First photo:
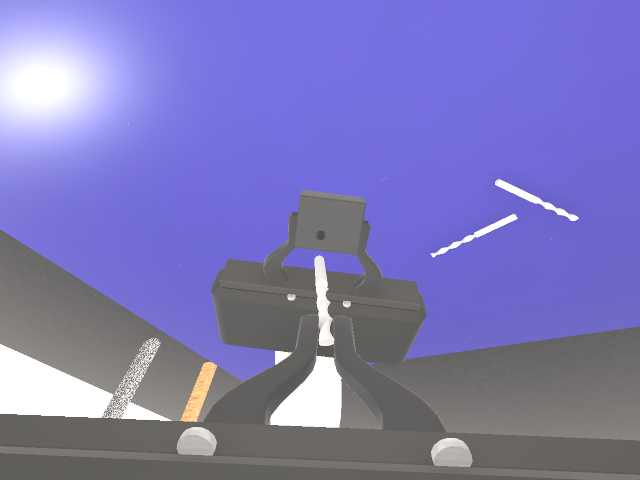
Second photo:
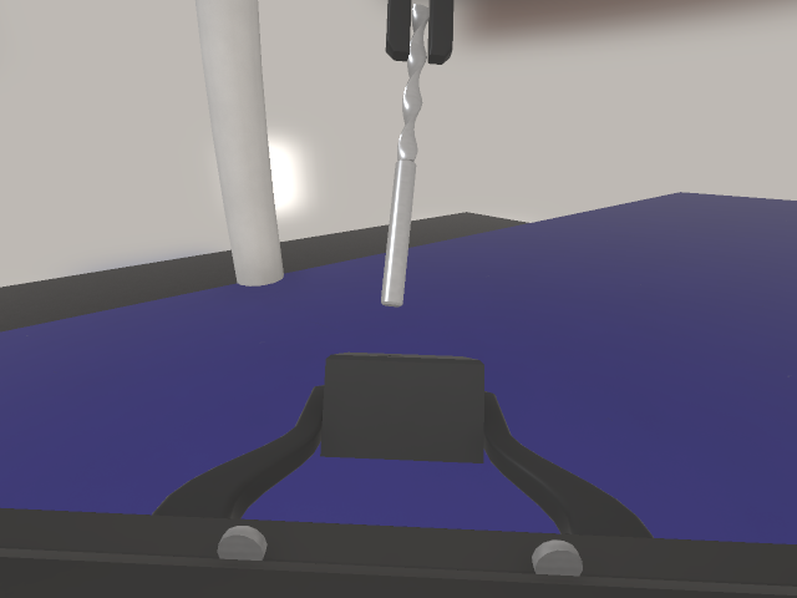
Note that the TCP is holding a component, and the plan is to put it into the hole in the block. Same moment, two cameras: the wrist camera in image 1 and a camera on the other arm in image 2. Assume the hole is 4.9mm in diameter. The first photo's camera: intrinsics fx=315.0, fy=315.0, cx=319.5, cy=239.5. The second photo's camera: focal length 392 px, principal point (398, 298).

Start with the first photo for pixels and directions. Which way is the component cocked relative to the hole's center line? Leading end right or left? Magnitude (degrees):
left, 4°
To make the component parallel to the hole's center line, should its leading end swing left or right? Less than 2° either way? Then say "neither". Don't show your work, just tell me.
right
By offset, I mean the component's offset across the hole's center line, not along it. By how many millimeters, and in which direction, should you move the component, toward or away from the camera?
9.4 mm toward the camera
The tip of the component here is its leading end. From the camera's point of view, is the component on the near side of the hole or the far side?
The far side.
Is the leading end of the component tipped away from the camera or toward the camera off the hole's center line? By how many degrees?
away, 2°
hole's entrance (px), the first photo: (320, 235)
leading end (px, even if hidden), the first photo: (319, 259)
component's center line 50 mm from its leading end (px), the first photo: (323, 306)
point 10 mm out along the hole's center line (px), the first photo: (320, 240)
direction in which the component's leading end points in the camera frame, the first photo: [-0.03, -0.25, 0.97]
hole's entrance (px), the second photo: (388, 355)
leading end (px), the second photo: (391, 305)
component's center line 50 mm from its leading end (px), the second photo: (413, 89)
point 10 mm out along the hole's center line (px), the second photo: (390, 312)
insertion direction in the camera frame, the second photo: [-0.04, 0.99, -0.11]
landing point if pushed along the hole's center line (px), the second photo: (389, 357)
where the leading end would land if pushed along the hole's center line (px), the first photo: (319, 253)
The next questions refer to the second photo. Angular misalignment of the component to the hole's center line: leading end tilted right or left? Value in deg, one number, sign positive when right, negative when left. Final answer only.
-4
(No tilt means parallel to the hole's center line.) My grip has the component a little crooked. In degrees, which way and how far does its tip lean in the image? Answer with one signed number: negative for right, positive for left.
4°
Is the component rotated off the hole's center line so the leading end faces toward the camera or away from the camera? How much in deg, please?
toward, 2°
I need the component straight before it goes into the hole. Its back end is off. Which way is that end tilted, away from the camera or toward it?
Away from the camera.
